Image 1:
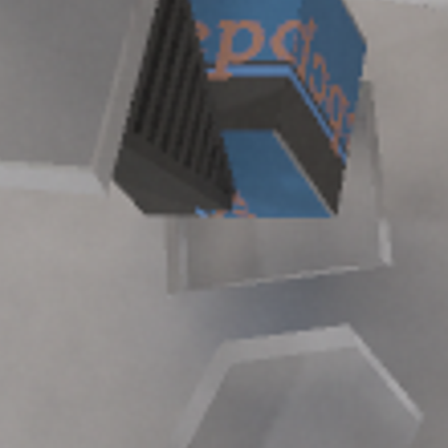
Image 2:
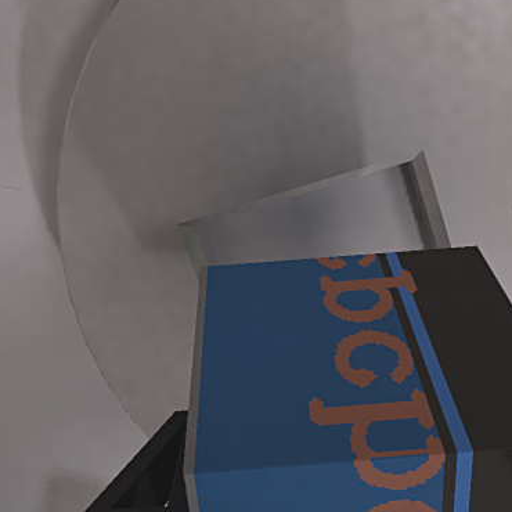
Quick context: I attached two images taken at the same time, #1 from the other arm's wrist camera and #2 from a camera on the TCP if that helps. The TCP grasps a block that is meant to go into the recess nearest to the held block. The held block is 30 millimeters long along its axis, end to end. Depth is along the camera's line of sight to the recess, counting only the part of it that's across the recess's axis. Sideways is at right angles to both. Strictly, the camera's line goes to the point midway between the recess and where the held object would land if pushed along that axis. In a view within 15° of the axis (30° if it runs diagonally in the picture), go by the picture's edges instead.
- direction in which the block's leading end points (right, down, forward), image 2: [-0.04, -0.36, 0.93]
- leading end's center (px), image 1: (258, 129)
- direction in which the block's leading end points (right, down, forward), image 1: [0.19, 0.38, 0.90]
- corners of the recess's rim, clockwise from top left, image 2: (192, 231), (414, 164), (472, 364), (263, 421)
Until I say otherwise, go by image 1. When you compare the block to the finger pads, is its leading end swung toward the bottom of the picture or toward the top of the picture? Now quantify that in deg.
up, 2°
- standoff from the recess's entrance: 18 mm
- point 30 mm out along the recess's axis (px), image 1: (240, 97)
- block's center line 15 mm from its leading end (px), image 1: (226, 85)
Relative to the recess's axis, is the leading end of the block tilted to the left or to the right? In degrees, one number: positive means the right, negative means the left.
9
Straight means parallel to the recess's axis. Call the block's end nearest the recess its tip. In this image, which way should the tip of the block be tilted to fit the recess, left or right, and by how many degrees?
Left, 9 degrees
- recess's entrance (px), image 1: (272, 184)
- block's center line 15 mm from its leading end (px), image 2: (360, 457)
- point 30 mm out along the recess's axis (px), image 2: (358, 425)
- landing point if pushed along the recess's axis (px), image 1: (277, 181)
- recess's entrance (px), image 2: (335, 299)
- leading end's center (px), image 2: (341, 363)
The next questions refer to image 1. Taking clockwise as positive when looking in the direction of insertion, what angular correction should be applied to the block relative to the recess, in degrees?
-14°
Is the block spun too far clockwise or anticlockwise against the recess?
clockwise
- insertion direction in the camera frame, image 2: [0.02, -0.21, 0.98]
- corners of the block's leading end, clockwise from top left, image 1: (184, 47), (367, 43), (336, 217), (146, 217)
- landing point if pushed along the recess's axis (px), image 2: (330, 295)
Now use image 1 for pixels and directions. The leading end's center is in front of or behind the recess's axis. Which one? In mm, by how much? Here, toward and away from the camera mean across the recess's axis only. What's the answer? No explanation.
0 mm
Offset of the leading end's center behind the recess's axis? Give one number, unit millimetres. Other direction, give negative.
0
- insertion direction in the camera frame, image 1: [0.03, 0.41, 0.91]
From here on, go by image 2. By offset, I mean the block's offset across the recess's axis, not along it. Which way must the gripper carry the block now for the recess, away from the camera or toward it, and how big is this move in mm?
Away from the camera, 1 mm.
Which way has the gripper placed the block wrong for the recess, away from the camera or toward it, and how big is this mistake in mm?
Toward the camera, 1 mm.
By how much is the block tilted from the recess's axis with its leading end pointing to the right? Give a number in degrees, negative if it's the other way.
-1
